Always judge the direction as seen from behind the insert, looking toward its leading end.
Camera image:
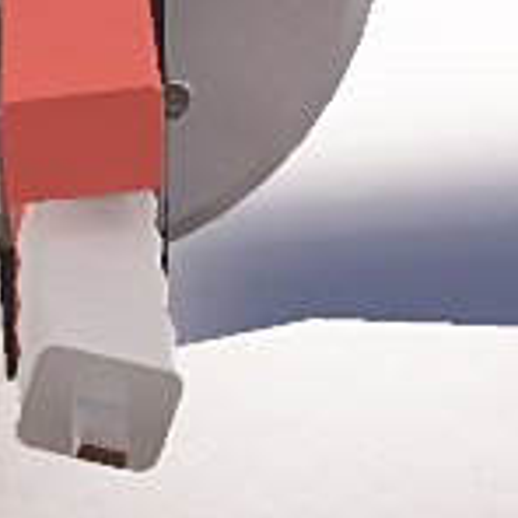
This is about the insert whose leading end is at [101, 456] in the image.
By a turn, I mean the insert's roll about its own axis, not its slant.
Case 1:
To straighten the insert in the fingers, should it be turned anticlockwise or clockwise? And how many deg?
clockwise, 19 degrees
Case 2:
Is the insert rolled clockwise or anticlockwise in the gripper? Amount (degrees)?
anticlockwise, 19 degrees
